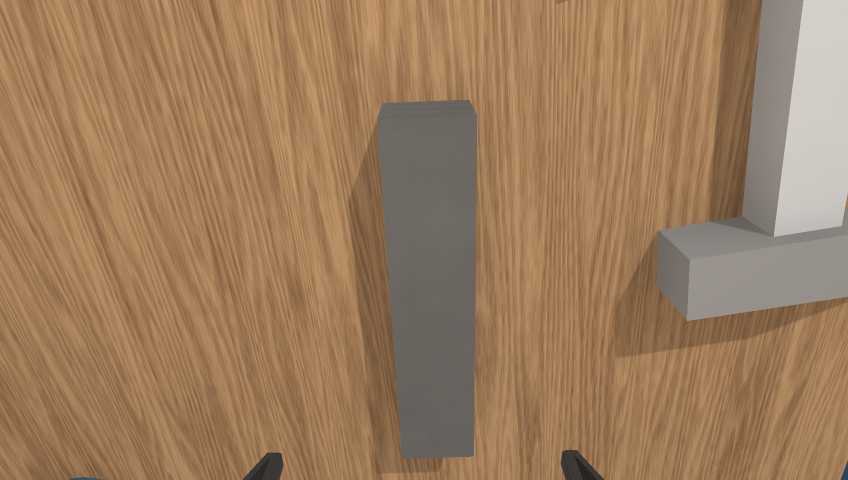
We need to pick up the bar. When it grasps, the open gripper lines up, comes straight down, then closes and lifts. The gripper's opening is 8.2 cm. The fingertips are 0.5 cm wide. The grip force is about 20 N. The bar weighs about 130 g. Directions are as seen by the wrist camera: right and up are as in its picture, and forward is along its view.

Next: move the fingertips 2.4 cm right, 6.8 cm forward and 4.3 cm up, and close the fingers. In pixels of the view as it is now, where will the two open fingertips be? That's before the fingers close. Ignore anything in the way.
(382, 289) and (573, 287)

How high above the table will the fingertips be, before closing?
0.8 cm

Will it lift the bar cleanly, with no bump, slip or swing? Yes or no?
Yes

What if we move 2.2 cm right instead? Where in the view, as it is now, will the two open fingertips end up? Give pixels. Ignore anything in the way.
(356, 459) and (634, 456)

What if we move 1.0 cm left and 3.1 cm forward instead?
(278, 420) and (508, 419)
